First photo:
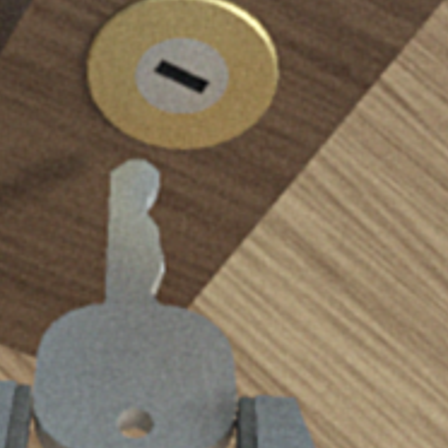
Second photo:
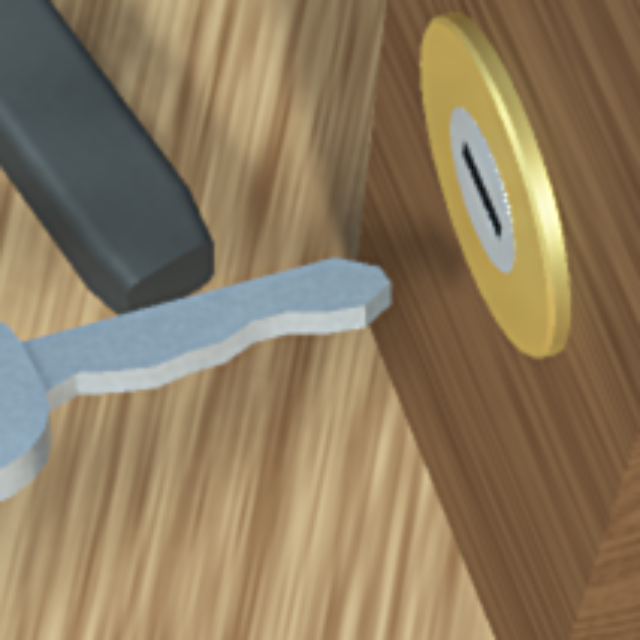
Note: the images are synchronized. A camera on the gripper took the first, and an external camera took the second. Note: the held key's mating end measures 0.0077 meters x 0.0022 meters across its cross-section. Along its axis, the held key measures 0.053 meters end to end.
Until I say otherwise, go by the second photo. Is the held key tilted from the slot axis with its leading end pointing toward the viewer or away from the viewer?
Away

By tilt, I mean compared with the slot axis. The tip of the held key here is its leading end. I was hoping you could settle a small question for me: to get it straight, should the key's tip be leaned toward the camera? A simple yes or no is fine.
Yes

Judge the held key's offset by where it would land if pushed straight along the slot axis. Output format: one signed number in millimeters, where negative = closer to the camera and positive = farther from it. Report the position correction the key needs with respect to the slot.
-11.7

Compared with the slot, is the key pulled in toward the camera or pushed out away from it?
Pushed out

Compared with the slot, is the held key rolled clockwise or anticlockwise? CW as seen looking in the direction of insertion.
Anticlockwise

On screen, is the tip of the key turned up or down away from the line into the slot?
down
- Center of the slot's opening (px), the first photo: [181, 76]
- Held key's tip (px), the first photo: [137, 166]
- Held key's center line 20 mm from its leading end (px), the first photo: [136, 257]
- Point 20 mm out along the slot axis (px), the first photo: [179, 166]
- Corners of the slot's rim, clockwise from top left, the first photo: [161, 58], [210, 81], [201, 94], [152, 71]
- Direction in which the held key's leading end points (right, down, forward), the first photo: [-0.02, -0.46, 0.89]
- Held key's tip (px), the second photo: [385, 285]
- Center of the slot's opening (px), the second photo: [482, 189]
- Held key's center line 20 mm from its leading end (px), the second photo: [156, 347]
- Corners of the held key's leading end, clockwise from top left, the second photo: [379, 267], [390, 283], [390, 303], [380, 287]
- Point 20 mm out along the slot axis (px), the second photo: [243, 264]
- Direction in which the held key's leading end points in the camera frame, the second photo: [0.95, -0.26, 0.19]
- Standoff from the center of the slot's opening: 7.4 mm
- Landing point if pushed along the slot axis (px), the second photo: [469, 259]
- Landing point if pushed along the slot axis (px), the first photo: [140, 134]
